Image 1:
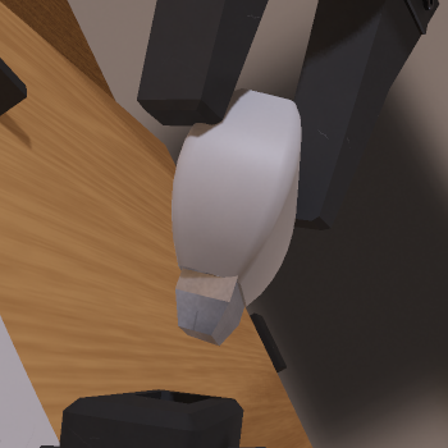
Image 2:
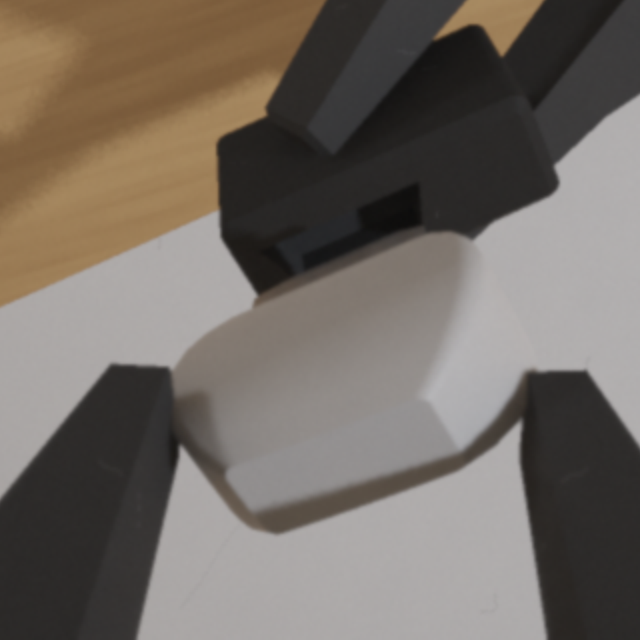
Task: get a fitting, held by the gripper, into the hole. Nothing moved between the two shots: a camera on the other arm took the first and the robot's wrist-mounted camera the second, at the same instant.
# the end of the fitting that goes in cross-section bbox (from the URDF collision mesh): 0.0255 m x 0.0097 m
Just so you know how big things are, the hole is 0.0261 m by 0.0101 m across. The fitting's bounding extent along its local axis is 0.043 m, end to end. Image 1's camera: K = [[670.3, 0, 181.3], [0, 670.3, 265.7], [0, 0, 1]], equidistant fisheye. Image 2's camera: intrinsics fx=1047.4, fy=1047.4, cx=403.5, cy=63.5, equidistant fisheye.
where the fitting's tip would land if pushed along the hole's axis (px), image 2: [344, 226]
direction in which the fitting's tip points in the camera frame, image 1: [-0.31, 0.93, -0.17]

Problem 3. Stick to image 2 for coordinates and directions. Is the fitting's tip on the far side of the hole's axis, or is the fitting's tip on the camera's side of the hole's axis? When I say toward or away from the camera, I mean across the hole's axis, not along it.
camera's side

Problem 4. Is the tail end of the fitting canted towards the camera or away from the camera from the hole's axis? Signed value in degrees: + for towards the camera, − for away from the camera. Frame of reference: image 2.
9
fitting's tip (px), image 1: [199, 336]
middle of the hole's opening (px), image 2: [351, 241]
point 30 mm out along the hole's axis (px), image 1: [194, 231]
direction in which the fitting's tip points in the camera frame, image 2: [-0.01, -0.31, 0.95]
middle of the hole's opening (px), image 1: [175, 396]

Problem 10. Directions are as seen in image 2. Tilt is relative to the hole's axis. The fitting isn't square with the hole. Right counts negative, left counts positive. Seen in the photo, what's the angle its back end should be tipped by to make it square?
-8°

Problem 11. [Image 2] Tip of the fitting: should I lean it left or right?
Left.
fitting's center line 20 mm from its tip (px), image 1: [233, 232]

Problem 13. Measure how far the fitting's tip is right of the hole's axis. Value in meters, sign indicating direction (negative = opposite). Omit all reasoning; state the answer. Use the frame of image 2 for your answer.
-0.001
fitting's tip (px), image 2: [355, 271]
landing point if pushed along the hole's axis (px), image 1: [192, 398]

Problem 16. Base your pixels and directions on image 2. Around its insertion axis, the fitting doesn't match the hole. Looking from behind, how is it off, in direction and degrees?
Counter-clockwise by 3°

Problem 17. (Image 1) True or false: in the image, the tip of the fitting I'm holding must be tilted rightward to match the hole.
True
